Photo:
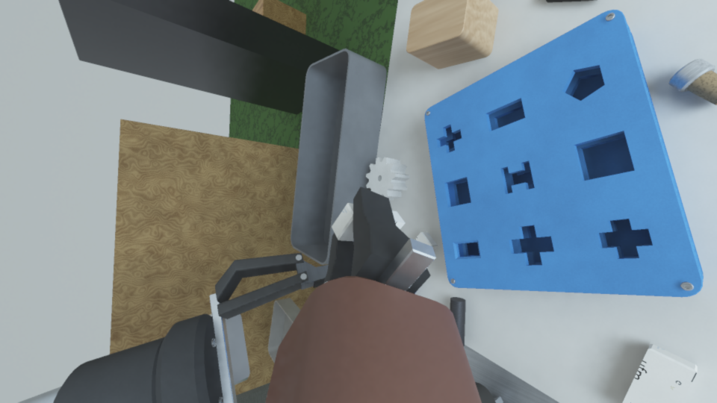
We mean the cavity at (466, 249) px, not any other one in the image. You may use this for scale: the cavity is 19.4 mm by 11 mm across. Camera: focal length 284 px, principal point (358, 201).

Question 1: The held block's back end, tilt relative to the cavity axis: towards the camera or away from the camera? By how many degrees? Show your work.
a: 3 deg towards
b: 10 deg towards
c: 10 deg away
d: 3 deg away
Tip at (393, 227)
30 mm back along its center line: (358, 223)
If it were straight, that would be at (357, 228)
The difference has a component of 1.7 px towards the camera
At about 1.1 px/mm, that's 1.7 / 1.1 = 1.5 mm
Its back end leans asin(1.5 / 30) = 3° that way, so its tip points away from the camera
So: a

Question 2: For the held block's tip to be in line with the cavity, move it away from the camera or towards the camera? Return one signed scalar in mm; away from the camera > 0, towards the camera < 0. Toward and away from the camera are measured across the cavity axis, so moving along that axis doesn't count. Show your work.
Tip at (393, 227), cavity at (466, 249)
Gap along the axis ≈ 81.0 mm
Pushed straight in, it lands at (462, 225)
Its miss has a component of 0.9 px away from the camera
Scale that way ≈ 1.12 px/mm
Offset = 0.9 / 1.12 = 0.8 mm
So: -0.8

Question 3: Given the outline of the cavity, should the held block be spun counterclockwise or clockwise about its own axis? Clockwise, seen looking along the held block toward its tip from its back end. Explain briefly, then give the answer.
Across its tip, its midline runs from (386, 236) to (401, 218)
Matched to the cavity, that would run from (384, 229) to (403, 226)
So it's rolled about 37° counterclockwise
So: Clockwise

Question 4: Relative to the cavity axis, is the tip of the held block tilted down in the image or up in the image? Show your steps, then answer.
Tip at (393, 227)
30 mm back along its center line: (358, 223)
If it were straight, that would be at (357, 228)
The difference has a component of 5.1 px up in the image
At about 1.73 px/mm, that's 5.1 / 1.73 = 2.9 mm
Its back end leans asin(2.9 / 30) = 6° that way, so its tip points down in the image
So: Down

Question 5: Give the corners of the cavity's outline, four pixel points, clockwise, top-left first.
(454, 244), (476, 242), (478, 256), (456, 257)

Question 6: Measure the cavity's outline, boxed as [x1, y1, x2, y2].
[454, 242, 478, 257]

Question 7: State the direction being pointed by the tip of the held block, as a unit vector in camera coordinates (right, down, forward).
[0.75, 0.14, 0.65]
